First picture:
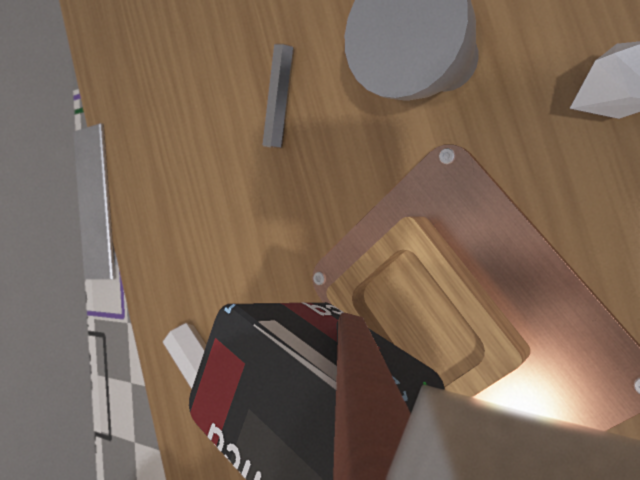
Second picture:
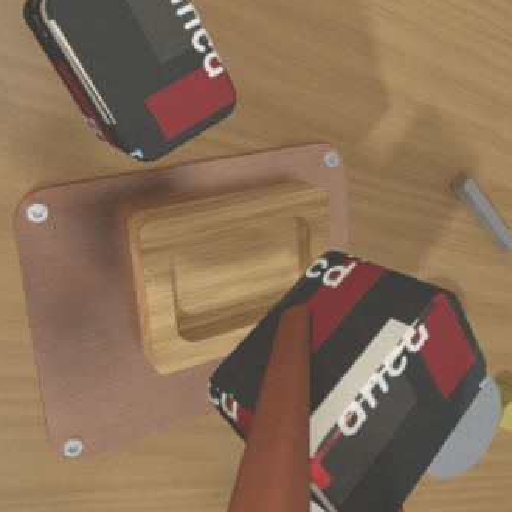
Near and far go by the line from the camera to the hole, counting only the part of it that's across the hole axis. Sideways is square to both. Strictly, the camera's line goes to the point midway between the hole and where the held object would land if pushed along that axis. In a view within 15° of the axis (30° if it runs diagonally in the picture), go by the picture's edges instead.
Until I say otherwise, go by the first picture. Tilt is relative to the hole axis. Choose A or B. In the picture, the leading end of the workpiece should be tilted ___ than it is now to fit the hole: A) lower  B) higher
B
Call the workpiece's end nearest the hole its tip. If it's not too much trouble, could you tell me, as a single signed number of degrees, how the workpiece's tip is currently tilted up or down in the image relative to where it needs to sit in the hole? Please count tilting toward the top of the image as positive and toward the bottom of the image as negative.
-10°
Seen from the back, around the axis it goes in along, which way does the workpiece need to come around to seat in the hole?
Clockwise
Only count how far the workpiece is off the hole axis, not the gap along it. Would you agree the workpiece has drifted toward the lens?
Yes
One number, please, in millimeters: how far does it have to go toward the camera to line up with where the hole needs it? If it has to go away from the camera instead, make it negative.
-1 mm
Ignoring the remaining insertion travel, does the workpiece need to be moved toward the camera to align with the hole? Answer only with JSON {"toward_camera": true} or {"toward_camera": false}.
{"toward_camera": false}
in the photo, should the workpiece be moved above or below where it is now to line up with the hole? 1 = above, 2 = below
1
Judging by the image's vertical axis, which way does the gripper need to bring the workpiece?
Up
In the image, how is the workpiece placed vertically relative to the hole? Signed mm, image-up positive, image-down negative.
-8 mm
